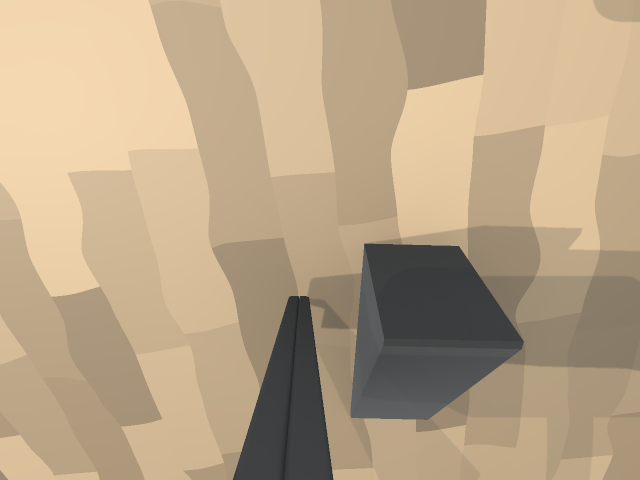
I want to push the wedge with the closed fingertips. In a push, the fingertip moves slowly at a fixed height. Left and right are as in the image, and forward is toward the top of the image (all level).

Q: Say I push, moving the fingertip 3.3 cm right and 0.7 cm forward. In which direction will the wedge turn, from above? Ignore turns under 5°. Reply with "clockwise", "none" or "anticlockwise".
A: clockwise

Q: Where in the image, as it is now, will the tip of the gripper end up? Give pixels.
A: (406, 286)

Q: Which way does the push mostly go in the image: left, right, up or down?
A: right

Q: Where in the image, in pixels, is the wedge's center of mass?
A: (411, 343)
